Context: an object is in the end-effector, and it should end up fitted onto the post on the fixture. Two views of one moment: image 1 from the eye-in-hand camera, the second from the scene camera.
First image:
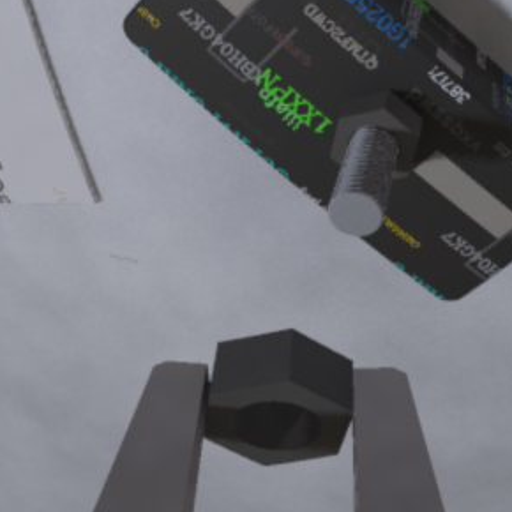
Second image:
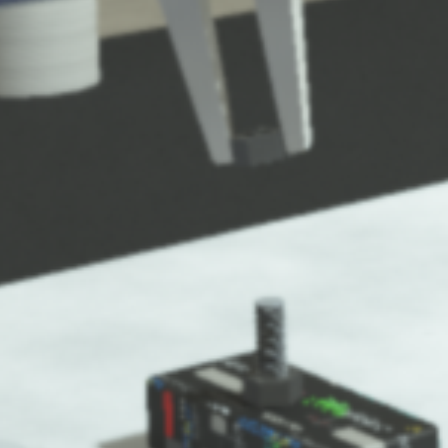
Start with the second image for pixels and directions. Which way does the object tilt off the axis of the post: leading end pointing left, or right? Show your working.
Leading end at [264, 160]
10 mm back along its center line: [256, 119]
If it were straight, that would be at [263, 119]
The difference has a component of 6.8 px left
At about 4.2 px/mm, that's 6.8 / 4.2 = 1.6 mm
Its back end leans asin(1.6 / 10) = 9° that way, so its leading end points right
=> right
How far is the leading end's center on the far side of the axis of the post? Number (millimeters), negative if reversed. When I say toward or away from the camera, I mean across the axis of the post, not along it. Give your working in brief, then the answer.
The second image: leading end at [264, 160], post at [269, 300]
The first image: leading end at [279, 373], post at [355, 215]
Let g be the gap along the axis, d the offset away from the second image's camera, and s the offset to the right in the second image
s ≈ -0.2 mm
In the second image it looks 33.6 mm out along the axis: 0.96 g + 0.29 d = 33.6
In the first image it looks 17.5 mm out along the axis: 0.6 g + 0.72 d + 0.35 s = 17.5
Solving: g = 36.9 mm, d = -6.4 mm
=> -6.4
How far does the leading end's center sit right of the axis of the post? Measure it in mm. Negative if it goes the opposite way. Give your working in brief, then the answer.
Leading end at [264, 160], post at [269, 300]
Gap along the axis ≈ 37.1 mm
Pushed straight on, it lands at [269, 308]
Its miss has a component of 0.7 px left
Scale that way ≈ 4.12 px/mm
Offset = 0.7 / 4.12 = 0.2 mm
=> -0.2
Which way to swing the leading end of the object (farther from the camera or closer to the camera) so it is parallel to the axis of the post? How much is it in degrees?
7° farther
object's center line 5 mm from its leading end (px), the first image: [277, 412]
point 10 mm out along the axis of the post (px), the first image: [342, 259]
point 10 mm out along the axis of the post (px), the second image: [268, 261]
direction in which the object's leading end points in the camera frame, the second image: [0.18, 0.97, 0.13]
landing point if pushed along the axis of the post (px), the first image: [345, 177]
